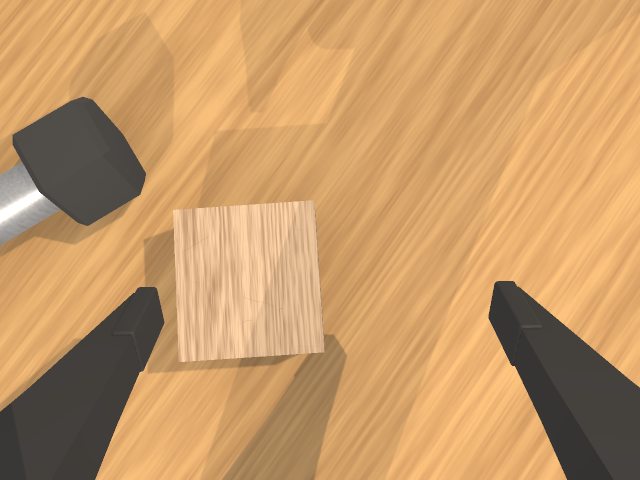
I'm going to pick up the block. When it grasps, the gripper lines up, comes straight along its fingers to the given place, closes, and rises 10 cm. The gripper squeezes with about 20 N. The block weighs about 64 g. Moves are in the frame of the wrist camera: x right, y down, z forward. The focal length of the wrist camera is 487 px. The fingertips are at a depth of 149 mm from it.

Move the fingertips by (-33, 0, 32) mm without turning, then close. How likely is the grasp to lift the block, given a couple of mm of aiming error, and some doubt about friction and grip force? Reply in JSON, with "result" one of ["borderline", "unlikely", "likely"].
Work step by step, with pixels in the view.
Open fingertips: (101, 293) and (371, 288)
Their height above the table: 41 mm
Way in: clear.
Between the pads: nothing. They close 7 mm short of it.
Answer: {"result": "unlikely"}

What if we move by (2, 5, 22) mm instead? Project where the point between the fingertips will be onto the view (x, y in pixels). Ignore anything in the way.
(329, 308)

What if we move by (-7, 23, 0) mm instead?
(301, 376)

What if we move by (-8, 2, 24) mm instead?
(303, 299)

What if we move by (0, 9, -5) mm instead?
(325, 334)

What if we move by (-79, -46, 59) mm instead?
(138, 176)

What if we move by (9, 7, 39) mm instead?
(348, 306)

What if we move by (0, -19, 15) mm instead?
(325, 240)
